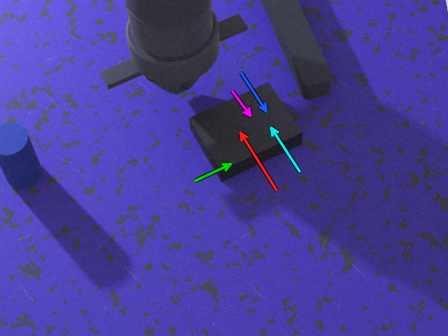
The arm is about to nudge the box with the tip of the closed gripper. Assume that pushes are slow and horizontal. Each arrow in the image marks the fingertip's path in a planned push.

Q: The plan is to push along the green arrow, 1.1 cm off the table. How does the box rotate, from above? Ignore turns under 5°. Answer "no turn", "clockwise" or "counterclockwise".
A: counterclockwise
